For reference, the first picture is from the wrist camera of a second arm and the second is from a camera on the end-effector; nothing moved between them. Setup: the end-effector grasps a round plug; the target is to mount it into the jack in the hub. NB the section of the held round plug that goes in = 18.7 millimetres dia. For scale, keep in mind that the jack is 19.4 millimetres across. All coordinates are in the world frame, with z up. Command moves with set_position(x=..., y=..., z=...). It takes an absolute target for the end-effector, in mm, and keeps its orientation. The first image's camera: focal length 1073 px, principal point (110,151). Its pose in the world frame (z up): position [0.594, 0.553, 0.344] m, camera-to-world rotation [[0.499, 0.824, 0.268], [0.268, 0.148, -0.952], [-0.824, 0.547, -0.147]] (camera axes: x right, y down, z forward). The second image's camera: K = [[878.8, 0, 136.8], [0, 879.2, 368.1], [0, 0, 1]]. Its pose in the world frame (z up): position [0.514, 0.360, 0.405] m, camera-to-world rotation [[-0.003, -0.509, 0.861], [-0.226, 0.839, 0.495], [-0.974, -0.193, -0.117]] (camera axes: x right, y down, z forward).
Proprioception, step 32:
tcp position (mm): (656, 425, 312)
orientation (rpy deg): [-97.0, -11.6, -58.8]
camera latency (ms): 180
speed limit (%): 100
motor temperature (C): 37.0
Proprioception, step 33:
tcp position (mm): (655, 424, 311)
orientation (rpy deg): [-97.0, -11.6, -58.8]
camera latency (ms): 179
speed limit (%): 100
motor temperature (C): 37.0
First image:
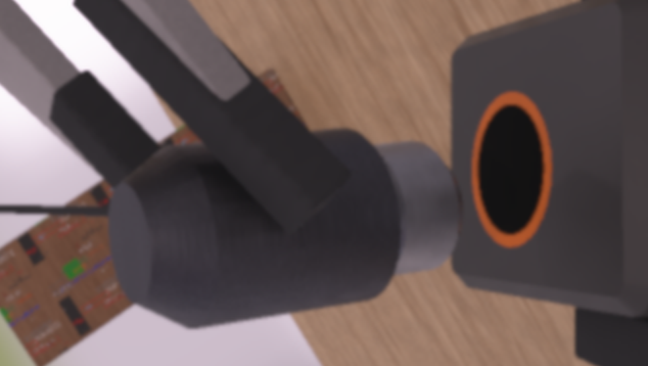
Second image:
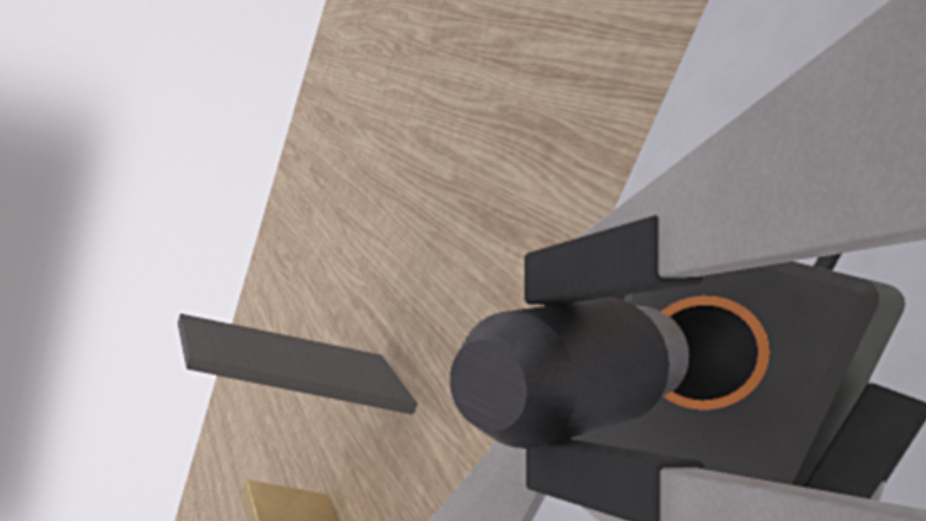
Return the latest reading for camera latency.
179 ms

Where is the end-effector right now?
(655, 424, 311)

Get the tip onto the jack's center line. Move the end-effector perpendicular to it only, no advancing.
set_position(x=651, y=421, z=308)

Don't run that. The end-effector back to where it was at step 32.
set_position(x=656, y=425, z=312)
